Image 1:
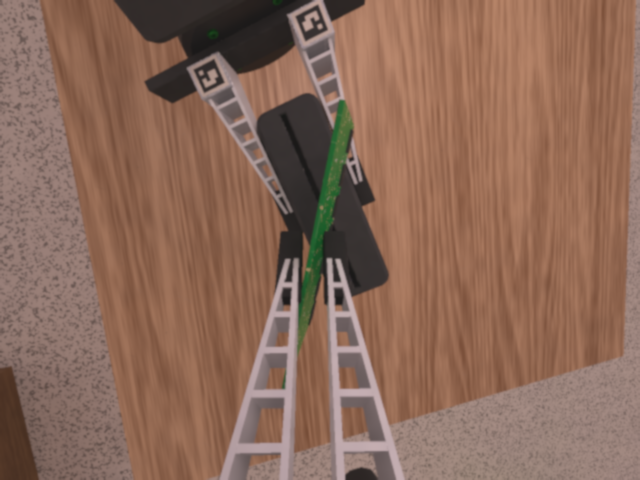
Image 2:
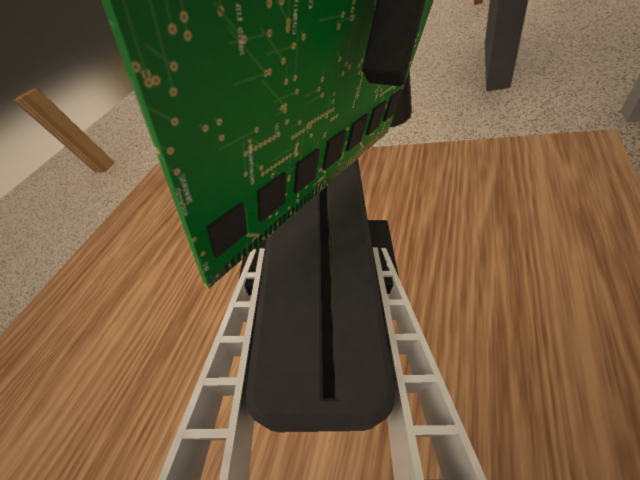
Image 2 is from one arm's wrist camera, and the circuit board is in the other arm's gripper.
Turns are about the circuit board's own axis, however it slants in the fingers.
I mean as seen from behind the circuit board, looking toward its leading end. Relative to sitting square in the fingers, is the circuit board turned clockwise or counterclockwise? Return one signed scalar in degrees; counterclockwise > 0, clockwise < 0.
-10.9

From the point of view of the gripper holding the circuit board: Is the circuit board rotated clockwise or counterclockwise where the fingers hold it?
clockwise

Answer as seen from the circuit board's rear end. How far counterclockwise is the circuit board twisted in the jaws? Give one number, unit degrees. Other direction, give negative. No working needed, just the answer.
-10.9
